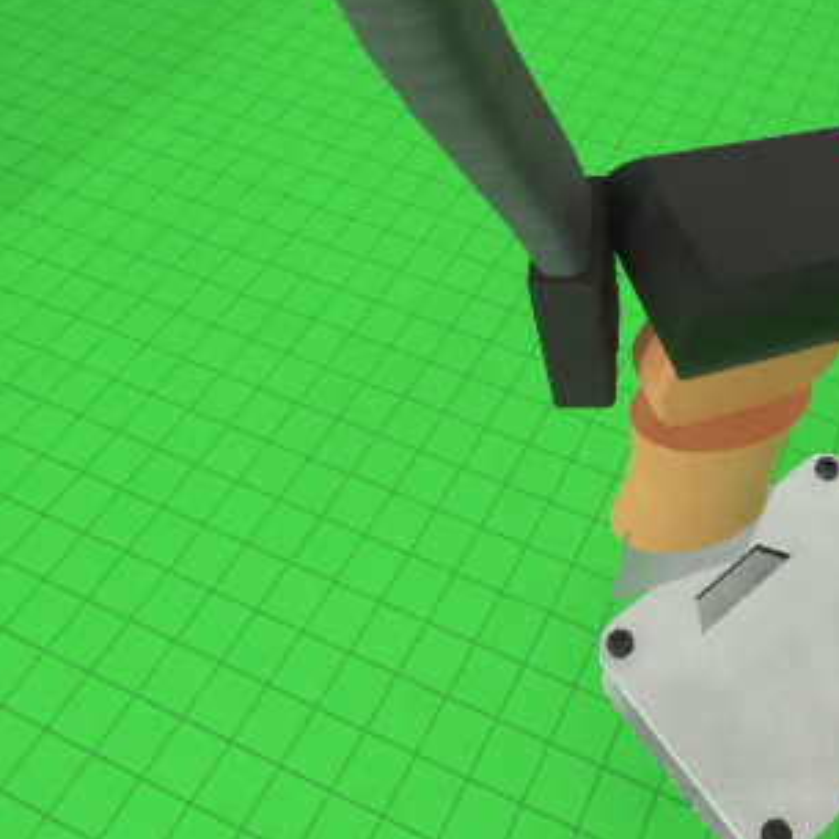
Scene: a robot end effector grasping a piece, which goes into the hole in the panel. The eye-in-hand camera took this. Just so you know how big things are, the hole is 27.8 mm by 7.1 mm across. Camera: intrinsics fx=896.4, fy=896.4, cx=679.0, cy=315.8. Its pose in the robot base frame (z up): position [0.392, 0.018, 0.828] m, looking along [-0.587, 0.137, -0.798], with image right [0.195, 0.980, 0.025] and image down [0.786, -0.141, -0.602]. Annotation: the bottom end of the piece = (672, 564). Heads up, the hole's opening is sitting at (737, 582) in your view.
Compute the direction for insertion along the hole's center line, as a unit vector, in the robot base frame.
[0.00, 0.00, -1.00]

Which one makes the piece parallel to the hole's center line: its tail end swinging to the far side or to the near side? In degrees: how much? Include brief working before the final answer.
If it were straight, the piece would be seen about 22° from end-on
It's seen about 27° from end-on
Its tail end leans 27 - 22 = 5° to the far side, so its tip points to the near side
=> Near side, 5 deg

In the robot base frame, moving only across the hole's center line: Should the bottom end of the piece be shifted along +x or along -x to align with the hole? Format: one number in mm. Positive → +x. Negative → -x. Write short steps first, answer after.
Move right ≈ 13.5 mm, along [0.34, 0.94, 0.00]
Move to the far side ≈ 12.6 mm, along [-0.94, 0.34, 0.00]
x: 13.5 × 0.34 + 12.6 × -0.94 = -7.3 mm
=> -7.3

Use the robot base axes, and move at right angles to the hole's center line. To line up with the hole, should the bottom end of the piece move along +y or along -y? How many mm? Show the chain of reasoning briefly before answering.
Move right ≈ 13.5 mm, along [0.34, 0.94, 0.00]
Move to the far side ≈ 12.6 mm, along [-0.94, 0.34, 0.00]
y: 13.5 × 0.94 + 12.6 × 0.34 = 17.0 mm
=> +y, 17.0 mm

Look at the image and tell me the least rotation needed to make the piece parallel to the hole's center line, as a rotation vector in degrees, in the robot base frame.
[7, 3, 0]

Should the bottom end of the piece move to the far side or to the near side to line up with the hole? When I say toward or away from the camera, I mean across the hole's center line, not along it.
Far side

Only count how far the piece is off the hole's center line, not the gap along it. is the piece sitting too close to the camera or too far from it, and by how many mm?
too close to the camera, 12.6 mm

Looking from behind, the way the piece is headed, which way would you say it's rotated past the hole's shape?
Clockwise.

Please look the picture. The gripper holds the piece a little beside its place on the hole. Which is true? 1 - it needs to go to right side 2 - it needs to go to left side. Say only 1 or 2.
1

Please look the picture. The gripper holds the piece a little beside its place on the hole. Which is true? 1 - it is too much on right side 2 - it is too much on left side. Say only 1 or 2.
2

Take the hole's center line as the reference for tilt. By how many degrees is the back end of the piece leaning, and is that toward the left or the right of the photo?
6°, toward the right.

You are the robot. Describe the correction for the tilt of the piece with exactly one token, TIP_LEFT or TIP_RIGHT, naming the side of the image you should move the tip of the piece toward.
TIP_RIGHT

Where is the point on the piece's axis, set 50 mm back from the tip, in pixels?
(720, 408)

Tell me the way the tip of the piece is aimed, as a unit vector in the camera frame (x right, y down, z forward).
[-0.14, 0.65, 0.75]

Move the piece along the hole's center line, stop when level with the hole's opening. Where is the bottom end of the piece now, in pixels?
(669, 628)

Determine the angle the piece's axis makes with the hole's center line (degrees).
8 deg
